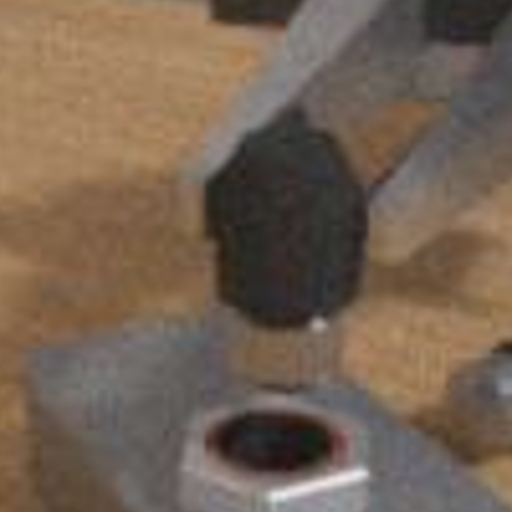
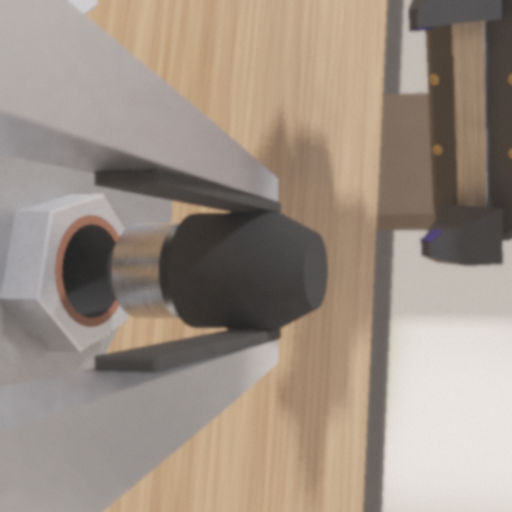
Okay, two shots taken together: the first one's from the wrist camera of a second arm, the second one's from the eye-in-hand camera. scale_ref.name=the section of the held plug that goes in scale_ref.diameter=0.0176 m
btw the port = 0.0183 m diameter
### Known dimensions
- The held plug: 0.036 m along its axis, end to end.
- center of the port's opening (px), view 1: (275, 441)
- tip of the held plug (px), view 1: (285, 374)
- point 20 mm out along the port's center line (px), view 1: (276, 321)
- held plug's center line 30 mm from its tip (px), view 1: (288, 183)
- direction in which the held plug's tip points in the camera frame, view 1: [0.01, 0.88, 0.48]
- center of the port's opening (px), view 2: (93, 271)
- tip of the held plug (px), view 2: (127, 270)
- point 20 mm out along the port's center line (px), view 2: (189, 271)
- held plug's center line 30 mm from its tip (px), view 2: (281, 270)
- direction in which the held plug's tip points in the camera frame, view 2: [-0.99, 0.00, 0.17]
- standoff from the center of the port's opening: 9.7 mm
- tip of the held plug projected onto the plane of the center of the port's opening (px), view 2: (80, 270)
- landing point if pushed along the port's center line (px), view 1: (284, 430)

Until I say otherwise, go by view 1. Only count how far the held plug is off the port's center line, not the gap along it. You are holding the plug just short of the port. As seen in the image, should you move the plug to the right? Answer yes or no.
No

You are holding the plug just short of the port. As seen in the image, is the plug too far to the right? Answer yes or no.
Yes

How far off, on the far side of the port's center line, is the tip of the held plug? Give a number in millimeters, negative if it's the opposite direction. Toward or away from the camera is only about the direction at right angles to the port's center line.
3.7

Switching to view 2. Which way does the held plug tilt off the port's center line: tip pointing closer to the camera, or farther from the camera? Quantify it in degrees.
0°

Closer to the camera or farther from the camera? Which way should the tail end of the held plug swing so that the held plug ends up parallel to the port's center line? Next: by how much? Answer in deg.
0°
